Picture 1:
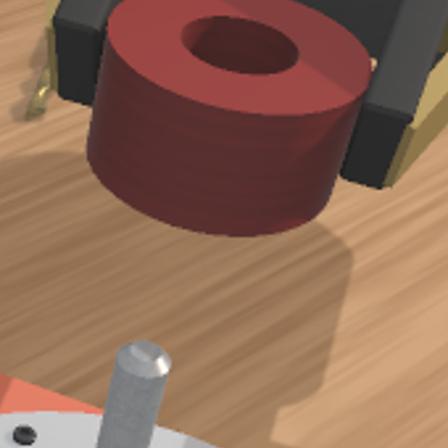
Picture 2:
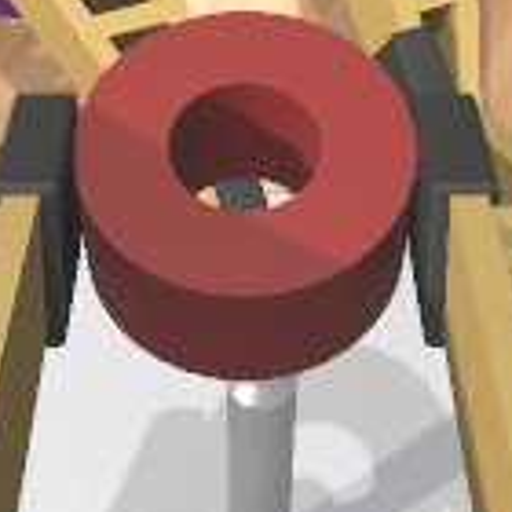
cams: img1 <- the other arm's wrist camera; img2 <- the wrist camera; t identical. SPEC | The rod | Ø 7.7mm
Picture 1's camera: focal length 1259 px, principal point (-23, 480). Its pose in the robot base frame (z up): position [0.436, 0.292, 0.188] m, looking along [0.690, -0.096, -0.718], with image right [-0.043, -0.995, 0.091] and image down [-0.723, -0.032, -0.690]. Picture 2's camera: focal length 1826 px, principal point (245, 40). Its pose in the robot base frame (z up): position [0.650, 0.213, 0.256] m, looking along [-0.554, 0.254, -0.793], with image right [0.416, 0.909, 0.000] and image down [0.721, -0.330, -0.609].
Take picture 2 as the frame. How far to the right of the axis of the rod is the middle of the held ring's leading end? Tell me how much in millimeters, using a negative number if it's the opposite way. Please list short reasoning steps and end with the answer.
Bottom at (245, 238), rod at (262, 369)
Gap along the axis ≈ 29.2 mm
Pushed straight on, it lands at (245, 380)
Its miss has a component of 16.5 px left
Scale that way ≈ 9.31 px/mm
Offset = 16.5 / 9.31 = 1.8 mm
So: -1.8

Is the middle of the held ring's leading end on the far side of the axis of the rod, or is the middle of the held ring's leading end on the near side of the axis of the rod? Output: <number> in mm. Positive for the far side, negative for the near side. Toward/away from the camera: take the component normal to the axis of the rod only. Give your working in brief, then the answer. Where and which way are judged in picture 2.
Picture 2: bottom at (245, 238), rod at (262, 369)
Picture 1: bottom at (208, 165), rod at (145, 350)
Let g be the gap along the axis, d the offset away from picture 2's camera, and s the offset to the right in picture 2
s ≈ -1.8 mm
In picture 2 it looks 12.2 mm out along the axis: 0.46 g + 0.89 d + 0.01 s = 12.2
In picture 1 it looks 23.4 mm out along the axis: 0.78 g - 0.62 d + 0.09 s = 23.4
Solving: g = 29.1 mm, d = -1.3 mm
So: -1.3

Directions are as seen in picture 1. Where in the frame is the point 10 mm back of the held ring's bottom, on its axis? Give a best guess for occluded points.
(227, 90)

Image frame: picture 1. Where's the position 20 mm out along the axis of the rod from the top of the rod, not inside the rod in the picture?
(175, 229)

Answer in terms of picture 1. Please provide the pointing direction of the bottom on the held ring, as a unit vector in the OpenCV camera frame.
[-0.10, 0.69, 0.72]

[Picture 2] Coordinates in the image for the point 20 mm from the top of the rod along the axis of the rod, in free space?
(263, 275)

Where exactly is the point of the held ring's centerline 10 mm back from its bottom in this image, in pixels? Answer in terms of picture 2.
(244, 180)

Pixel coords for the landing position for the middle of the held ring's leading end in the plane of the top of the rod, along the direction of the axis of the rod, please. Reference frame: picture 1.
(161, 349)
